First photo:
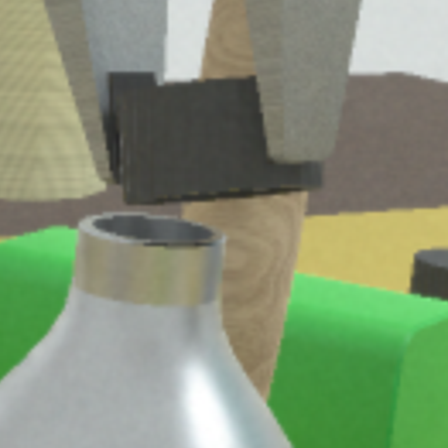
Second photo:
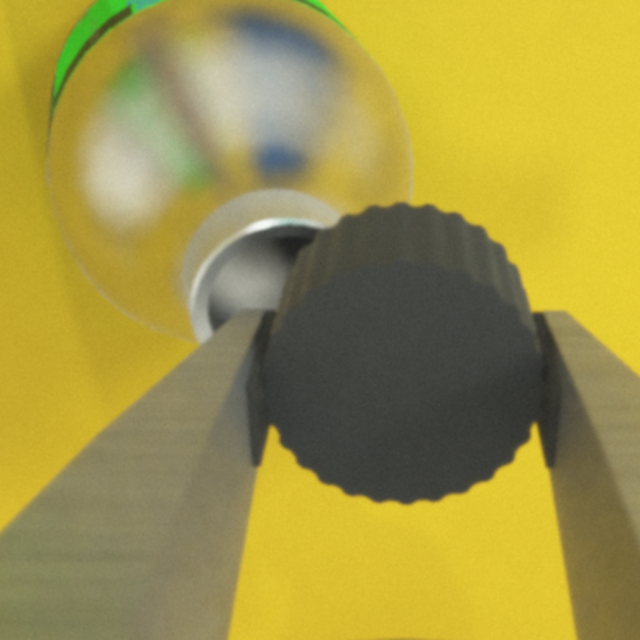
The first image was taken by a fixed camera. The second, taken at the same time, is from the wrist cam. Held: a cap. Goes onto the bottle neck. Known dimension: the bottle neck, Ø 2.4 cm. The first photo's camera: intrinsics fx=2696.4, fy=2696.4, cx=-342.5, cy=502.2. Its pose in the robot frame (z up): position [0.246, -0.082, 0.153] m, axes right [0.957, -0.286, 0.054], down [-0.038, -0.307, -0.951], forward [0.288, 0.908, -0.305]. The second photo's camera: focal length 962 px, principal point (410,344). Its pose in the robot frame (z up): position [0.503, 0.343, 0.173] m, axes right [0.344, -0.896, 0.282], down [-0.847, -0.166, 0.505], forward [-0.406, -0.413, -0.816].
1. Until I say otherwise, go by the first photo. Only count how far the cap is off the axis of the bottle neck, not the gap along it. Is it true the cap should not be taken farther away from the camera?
No
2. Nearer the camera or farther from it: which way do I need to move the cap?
Farther from it.
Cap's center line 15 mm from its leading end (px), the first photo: (217,100)
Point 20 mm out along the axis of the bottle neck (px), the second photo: (317,391)
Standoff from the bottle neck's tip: 8 mm
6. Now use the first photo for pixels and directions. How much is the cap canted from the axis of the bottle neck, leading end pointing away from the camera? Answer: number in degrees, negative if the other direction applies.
-13.3
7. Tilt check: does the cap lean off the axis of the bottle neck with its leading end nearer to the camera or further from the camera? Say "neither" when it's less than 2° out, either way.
Nearer
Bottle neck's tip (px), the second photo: (285,306)
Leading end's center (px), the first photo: (222,195)
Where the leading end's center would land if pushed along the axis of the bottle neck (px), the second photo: (387,290)
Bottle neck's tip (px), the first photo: (152,228)
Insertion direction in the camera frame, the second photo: [-0.28, -0.51, 0.82]
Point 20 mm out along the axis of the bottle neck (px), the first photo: (166,106)
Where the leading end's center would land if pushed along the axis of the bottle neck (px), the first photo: (216,245)
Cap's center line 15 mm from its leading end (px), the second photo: (403,381)
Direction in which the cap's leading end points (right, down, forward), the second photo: [0.00, -0.47, 0.88]
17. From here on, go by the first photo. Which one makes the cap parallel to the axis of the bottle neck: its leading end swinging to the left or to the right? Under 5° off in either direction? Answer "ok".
Left
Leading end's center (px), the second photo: (404,320)
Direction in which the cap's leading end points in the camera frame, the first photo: [0.07, 1.00, 0.05]
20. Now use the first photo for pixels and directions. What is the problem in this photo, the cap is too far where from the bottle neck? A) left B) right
B
